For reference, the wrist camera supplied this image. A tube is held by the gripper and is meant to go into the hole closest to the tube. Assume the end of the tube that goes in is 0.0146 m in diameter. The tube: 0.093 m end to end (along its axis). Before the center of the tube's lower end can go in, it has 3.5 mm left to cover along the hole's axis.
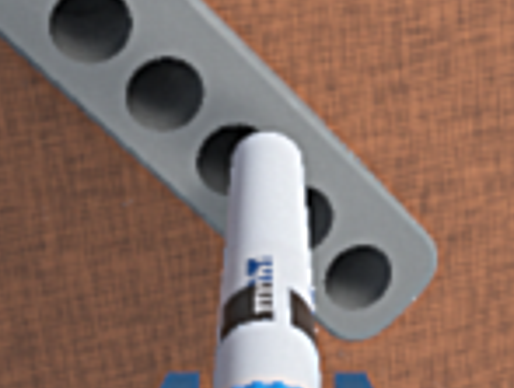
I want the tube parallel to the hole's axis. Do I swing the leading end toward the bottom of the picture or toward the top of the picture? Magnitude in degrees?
down, 2 deg

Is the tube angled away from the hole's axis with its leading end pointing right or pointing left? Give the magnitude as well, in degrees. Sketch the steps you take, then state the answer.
Leading end at (266, 162)
50 mm back along its center line: (266, 293)
If it were straight, that would be at (344, 279)
The difference has a component of 75.2 px left
At about 6.01 px/mm, that's 75.2 / 6.01 = 12.5 mm
Its back end leans asin(12.5 / 50) = 14° that way, so its leading end points right
So: right, 14 deg

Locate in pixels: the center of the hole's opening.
(233, 159)

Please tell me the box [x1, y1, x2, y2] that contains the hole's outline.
[196, 123, 270, 195]

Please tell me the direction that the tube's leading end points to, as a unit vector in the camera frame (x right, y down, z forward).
[0.00, -0.25, 0.97]

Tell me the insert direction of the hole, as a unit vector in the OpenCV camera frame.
[-0.25, -0.21, 0.95]

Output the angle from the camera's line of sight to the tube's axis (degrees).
24 deg

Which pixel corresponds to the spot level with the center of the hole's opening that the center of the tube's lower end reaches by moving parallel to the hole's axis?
(262, 156)

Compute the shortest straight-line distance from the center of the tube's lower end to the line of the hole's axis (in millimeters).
6.3 mm
